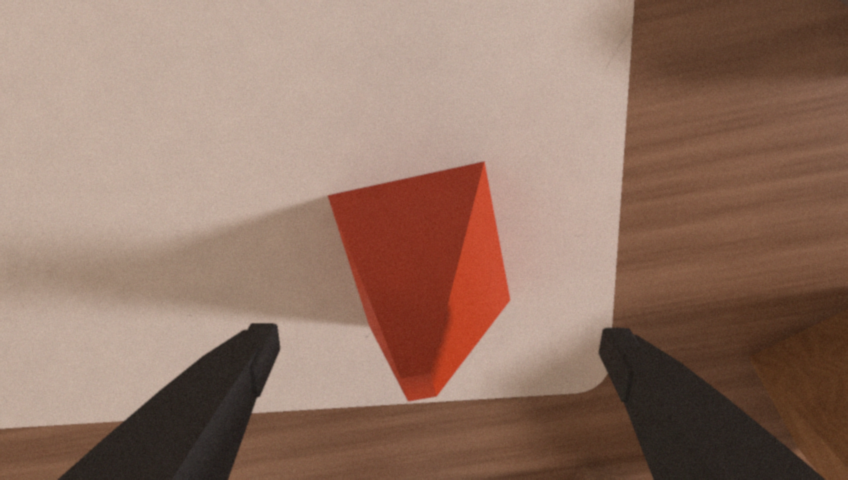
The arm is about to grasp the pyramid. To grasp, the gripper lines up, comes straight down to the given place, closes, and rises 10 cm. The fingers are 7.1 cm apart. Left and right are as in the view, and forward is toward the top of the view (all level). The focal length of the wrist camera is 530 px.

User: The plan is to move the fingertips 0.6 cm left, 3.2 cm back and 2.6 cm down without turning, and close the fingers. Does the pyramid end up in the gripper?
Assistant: No
